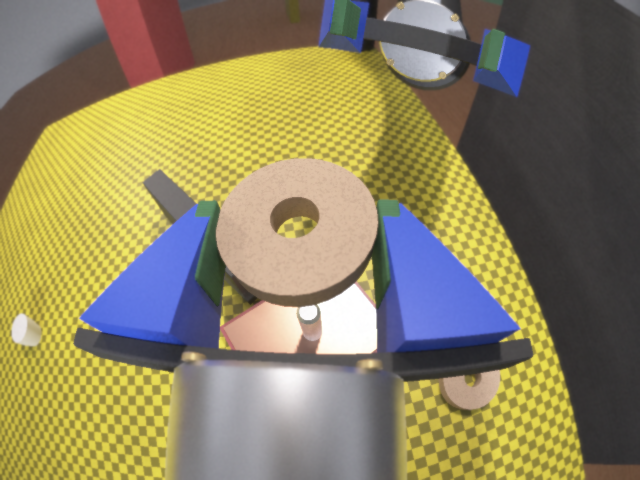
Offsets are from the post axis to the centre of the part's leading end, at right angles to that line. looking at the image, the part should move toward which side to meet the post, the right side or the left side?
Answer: the left side

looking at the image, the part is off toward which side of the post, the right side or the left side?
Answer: the right side

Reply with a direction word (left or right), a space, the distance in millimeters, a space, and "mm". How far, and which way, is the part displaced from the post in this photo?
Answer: right 2 mm
